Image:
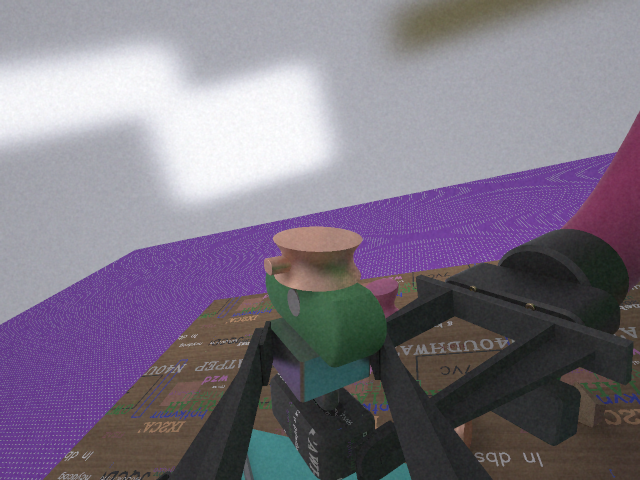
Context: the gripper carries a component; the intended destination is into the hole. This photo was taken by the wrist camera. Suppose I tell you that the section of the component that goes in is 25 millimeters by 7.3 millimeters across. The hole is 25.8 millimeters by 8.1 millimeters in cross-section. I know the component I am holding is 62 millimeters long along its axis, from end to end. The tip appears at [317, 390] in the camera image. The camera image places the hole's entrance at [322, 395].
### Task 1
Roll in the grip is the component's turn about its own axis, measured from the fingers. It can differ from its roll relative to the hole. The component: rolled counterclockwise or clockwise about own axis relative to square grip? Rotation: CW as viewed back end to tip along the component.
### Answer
Counterclockwise
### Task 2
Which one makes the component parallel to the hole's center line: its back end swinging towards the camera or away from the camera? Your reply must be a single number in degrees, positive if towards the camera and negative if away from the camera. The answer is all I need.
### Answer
-5
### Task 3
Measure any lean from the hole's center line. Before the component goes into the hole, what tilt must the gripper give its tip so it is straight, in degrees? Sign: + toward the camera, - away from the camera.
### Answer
+5°
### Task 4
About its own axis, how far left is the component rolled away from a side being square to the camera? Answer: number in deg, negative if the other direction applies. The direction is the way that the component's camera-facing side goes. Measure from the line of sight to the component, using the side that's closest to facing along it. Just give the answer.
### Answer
-29
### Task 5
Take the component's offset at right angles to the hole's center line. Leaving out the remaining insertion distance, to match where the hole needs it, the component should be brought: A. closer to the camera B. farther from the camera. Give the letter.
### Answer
B
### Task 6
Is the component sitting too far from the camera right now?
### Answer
No
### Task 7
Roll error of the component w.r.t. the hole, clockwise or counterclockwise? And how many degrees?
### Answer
0 degrees
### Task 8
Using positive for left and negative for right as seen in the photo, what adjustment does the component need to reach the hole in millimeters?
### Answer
-2 mm
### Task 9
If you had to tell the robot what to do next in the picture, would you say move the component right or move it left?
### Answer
I'd say move it right.
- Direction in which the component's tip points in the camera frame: [0.00, 0.96, 0.28]
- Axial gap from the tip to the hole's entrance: 4 mm
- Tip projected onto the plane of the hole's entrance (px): [317, 400]
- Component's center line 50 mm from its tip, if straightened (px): [310, 267]
